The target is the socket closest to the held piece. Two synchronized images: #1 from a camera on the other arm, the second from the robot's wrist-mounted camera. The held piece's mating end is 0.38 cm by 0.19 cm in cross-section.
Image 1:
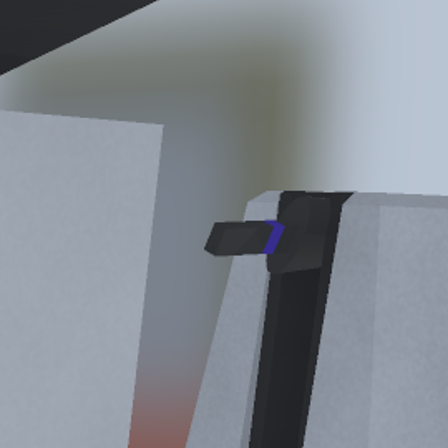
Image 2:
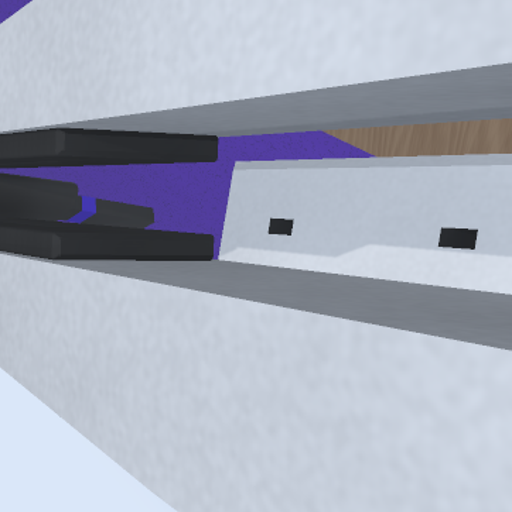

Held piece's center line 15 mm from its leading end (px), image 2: (38, 202)

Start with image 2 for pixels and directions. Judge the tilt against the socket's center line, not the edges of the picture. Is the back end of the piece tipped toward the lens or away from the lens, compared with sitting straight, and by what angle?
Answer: Away from the lens, 3°

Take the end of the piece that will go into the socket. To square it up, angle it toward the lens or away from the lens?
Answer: Away from the lens

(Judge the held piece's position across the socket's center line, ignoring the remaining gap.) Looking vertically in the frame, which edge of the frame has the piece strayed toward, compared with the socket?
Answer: The bottom edge

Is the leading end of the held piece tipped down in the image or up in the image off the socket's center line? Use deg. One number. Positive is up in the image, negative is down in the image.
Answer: 1

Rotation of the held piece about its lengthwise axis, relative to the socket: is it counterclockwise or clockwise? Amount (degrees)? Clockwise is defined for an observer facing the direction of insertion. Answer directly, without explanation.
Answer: Counterclockwise, 22 deg

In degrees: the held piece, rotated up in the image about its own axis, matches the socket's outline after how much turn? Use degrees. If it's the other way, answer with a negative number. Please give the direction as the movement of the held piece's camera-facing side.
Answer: -22
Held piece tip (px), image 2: (145, 220)
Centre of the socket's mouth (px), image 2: (280, 226)
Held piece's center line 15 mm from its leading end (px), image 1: (300, 235)

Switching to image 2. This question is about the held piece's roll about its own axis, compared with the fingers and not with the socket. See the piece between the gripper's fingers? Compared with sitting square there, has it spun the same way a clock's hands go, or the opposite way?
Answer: It has spun the opposite way to a clock's hands, by 22°.

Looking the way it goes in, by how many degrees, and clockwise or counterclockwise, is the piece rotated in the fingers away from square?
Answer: It's rotated 22° counterclockwise away from square.
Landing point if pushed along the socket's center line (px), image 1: (83, 235)
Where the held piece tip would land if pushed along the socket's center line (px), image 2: (277, 245)
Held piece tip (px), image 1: (214, 239)
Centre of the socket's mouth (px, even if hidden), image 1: (67, 233)
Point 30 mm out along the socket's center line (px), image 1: (247, 239)
